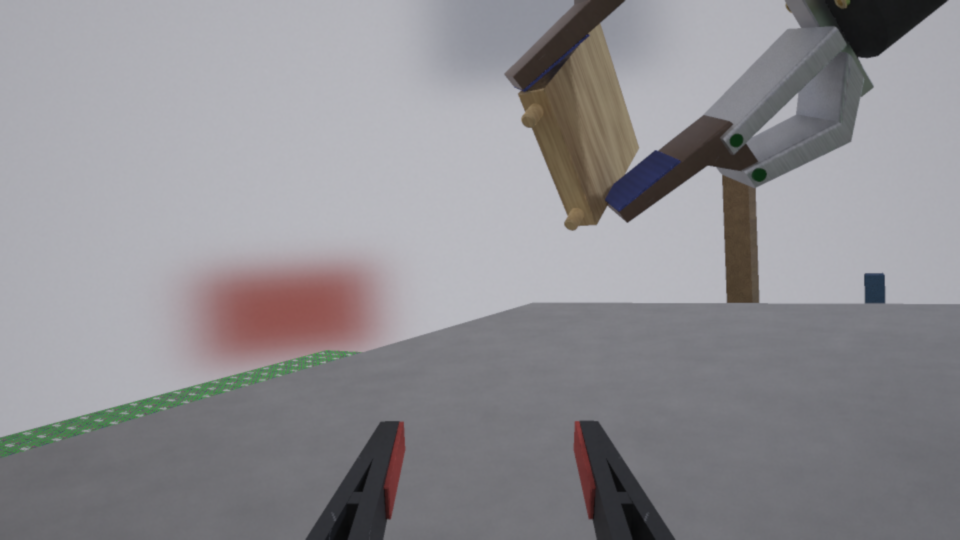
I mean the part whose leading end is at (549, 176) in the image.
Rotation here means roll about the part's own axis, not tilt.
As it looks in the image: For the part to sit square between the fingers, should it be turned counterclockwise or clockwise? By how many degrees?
19° counterclockwise
